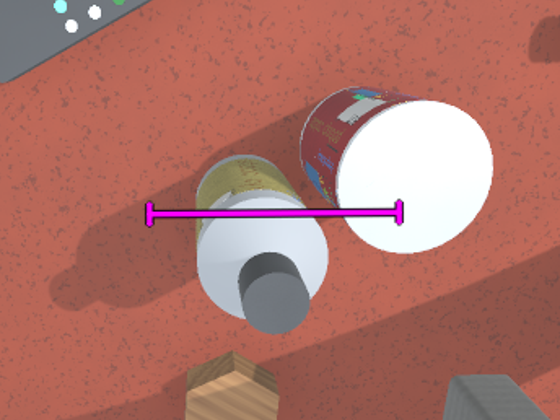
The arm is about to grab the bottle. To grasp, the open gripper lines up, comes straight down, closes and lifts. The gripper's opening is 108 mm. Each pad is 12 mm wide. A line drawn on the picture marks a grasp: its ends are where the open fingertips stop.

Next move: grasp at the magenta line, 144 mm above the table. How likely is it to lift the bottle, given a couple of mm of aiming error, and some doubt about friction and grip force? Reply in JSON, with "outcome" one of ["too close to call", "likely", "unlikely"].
{"outcome": "unlikely"}
